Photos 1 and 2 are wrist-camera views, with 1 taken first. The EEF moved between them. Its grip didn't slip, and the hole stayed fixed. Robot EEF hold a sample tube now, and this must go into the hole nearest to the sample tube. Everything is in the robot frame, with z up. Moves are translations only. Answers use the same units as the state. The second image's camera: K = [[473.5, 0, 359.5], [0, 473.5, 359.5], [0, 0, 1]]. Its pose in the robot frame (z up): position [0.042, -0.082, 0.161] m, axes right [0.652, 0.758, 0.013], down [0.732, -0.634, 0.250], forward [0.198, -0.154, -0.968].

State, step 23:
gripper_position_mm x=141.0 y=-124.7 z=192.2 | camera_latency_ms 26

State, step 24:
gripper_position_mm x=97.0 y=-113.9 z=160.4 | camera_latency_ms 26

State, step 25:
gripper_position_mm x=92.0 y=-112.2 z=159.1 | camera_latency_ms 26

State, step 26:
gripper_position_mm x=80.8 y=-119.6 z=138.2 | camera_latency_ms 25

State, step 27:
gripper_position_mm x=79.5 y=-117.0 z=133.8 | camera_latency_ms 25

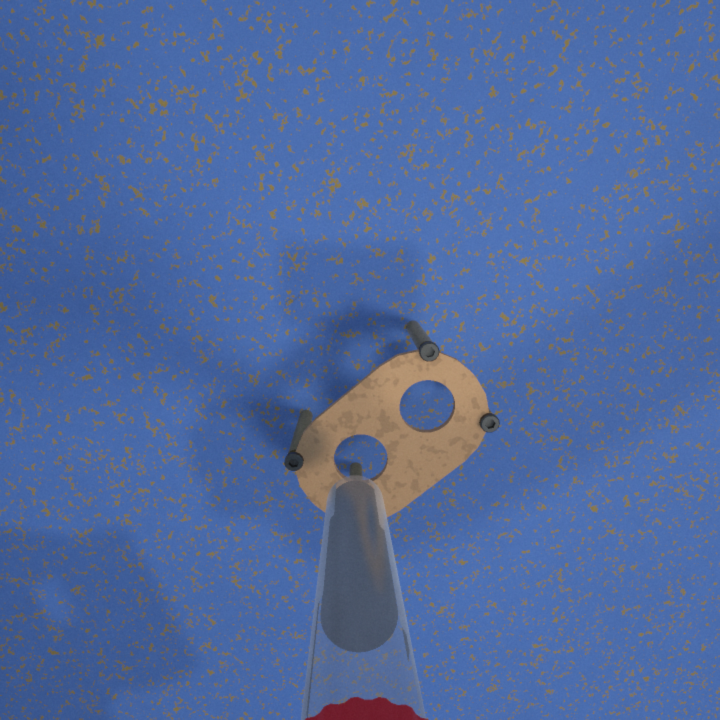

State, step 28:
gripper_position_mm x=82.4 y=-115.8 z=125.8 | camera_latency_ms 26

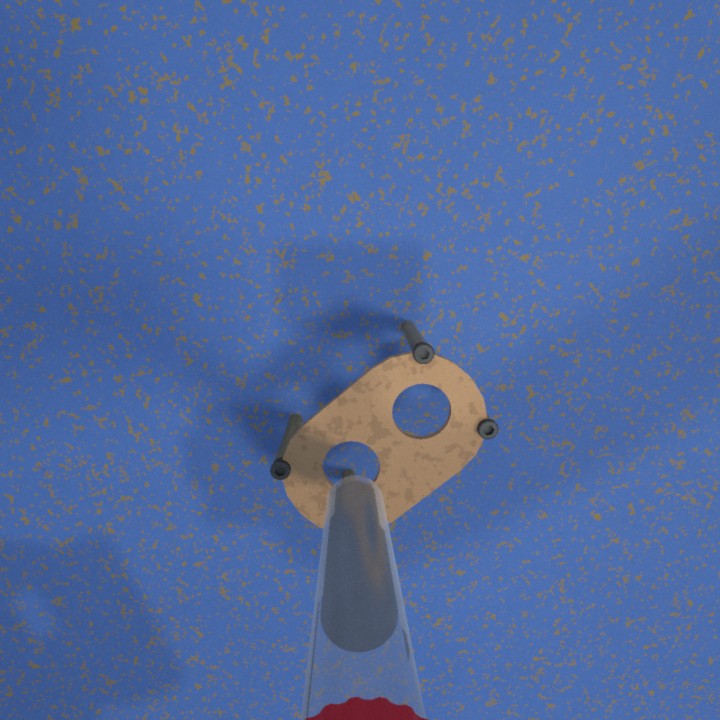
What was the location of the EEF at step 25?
x=92.0 y=-112.2 z=159.1
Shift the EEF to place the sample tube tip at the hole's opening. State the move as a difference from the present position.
x=-1.0 y=-0.4 z=-17.1
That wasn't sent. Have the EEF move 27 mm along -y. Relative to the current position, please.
x=0.0 y=-27.0 z=0.0
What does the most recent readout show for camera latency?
26 ms
